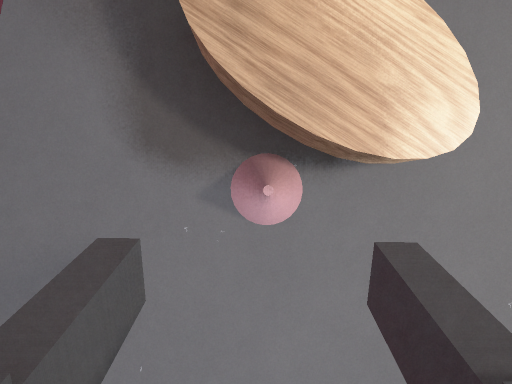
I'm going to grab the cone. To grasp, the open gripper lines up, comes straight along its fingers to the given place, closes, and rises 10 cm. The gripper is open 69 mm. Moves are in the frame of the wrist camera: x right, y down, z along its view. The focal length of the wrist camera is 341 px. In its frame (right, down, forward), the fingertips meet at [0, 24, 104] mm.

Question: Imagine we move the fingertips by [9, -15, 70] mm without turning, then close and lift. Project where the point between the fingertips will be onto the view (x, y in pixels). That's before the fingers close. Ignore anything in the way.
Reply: [274, 210]

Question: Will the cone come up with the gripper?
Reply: No.
